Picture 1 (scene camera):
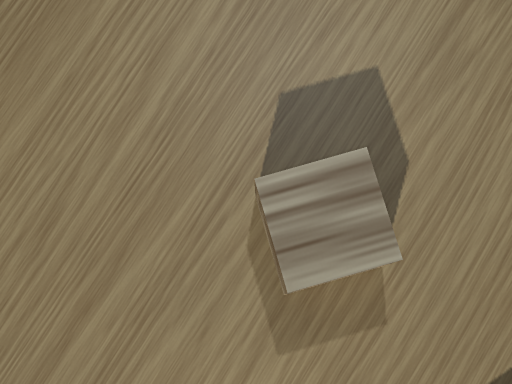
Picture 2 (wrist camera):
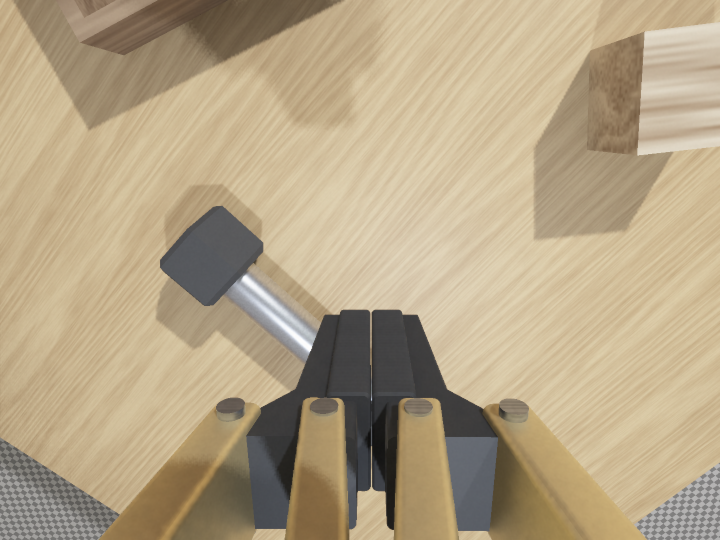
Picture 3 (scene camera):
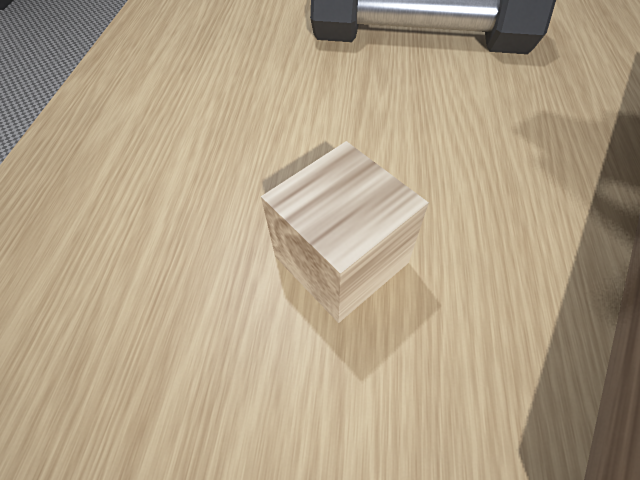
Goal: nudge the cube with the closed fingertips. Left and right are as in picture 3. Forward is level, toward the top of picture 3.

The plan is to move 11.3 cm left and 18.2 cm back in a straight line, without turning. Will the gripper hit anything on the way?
No
